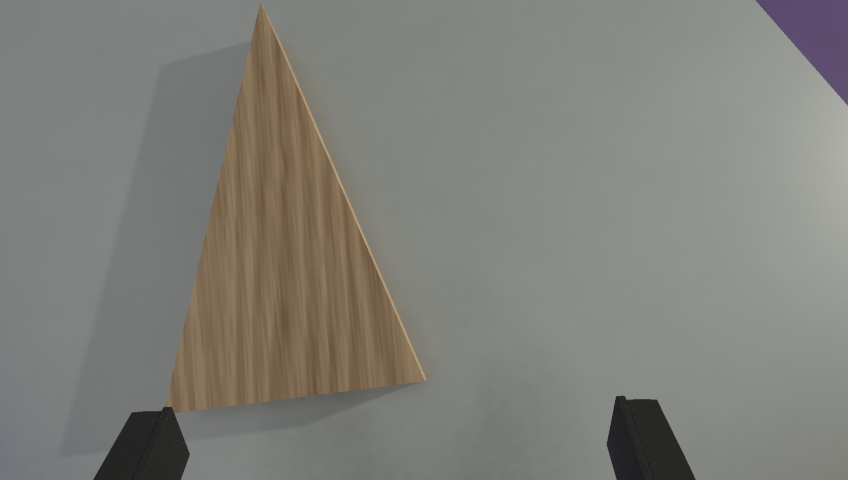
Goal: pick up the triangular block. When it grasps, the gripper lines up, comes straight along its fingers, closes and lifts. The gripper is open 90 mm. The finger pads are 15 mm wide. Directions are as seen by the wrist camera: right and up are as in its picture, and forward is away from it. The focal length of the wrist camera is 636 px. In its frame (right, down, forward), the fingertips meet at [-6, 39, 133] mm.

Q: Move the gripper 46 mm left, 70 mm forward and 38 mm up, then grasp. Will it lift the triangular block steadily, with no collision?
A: Yes
